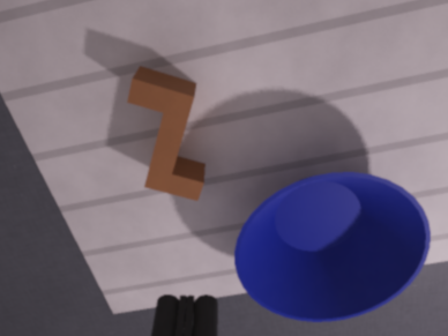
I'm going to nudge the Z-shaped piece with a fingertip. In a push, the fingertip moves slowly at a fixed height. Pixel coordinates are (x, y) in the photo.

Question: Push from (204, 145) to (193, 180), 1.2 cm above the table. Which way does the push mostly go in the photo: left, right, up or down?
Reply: down

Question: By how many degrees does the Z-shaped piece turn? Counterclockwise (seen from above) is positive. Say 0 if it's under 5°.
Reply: -13
